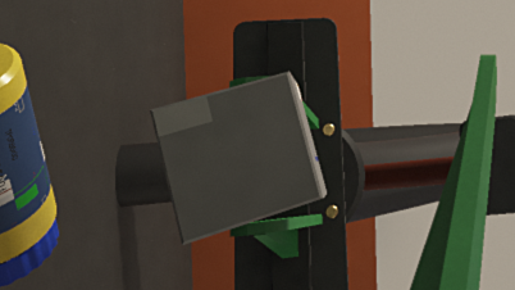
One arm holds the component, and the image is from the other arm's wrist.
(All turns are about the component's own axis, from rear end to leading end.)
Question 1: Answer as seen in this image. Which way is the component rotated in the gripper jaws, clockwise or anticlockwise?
Anticlockwise
